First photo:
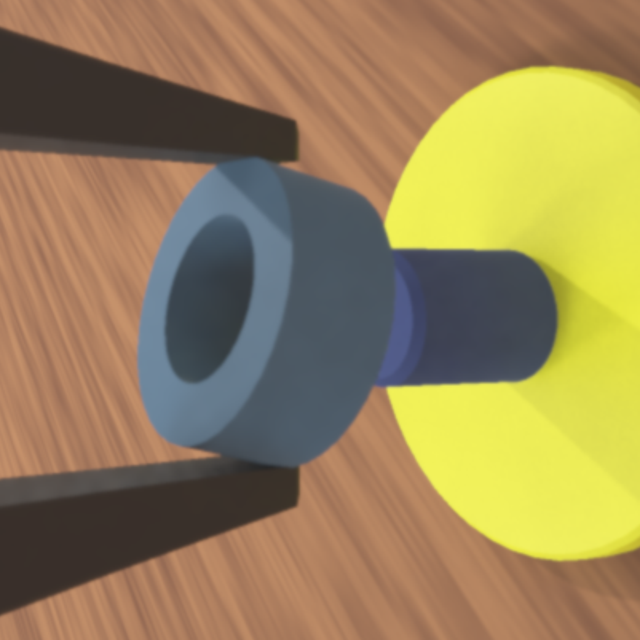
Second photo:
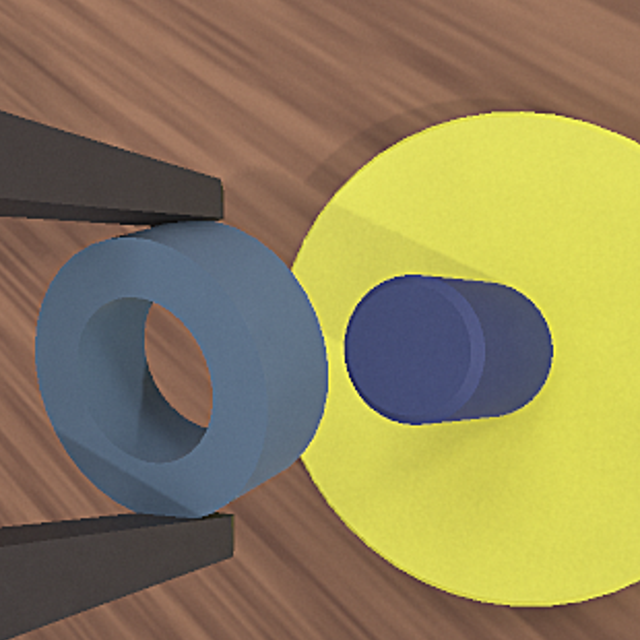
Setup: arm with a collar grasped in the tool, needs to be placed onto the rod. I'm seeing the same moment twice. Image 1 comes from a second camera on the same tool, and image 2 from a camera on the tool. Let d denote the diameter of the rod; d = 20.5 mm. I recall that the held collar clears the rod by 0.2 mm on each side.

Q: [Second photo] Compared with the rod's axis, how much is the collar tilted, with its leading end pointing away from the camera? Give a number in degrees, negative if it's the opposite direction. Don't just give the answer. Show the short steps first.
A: Leading end at [207, 353]
10 mm back along its center line: [161, 372]
If it were straight, that would be at [160, 353]
The difference has a component of 0.1 px toward the camera
At about 6.29 px/mm, that's 0.1 / 6.29 = 0.0 mm
Its tail end leans asin(0.0 / 10) = 0° that way
So: 0
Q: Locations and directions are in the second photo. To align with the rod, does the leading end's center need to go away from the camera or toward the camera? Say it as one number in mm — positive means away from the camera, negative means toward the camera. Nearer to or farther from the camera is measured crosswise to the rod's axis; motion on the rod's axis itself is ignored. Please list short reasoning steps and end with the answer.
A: The second photo: leading end at [207, 353], rod at [406, 349]
The first photo: leading end at [304, 324], rod at [373, 317]
Let g be the gap along the axis, d the offset away from the second photo's camera, and s the offset downward in the second photo
s ≈ 0.3 mm
In the second photo it looks 25.1 mm out along the axis: 0.45 g + 0.89 d = 25.1
In the first photo it looks 8.4 mm out along the axis: 0.81 g - 0.58 d - 0.04 s = 8.4
Solving: g = 22.5 mm, d = 16.9 mm
So: -16.9
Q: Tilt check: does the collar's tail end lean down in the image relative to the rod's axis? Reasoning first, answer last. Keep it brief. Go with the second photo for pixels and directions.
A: Leading end at [207, 353]
10 mm back along its center line: [161, 372]
If it were straight, that would be at [160, 353]
The difference has a component of 18.9 px down in the image
At about 8.01 px/mm, that's 18.9 / 8.01 = 2.4 mm
Its tail end leans asin(2.4 / 10) = 14° that way, so its leading end points up in the image
So: yes
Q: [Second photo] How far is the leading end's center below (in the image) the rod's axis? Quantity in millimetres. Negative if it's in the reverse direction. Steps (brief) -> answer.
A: Leading end at [207, 353], rod at [406, 349]
Gap along the axis ≈ 22.5 mm
Pushed straight on, it lands at [298, 352]
Its miss has a component of 2.3 px down in the image
Scale that way ≈ 7.12 px/mm
Offset = 2.3 / 7.12 = 0.3 mm
So: 0.3
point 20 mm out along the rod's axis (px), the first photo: [254, 318]
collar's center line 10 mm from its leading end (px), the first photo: [236, 305]
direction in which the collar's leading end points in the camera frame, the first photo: [0.89, 0.26, 0.38]
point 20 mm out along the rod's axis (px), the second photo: [330, 349]
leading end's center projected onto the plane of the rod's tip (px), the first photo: [449, 322]
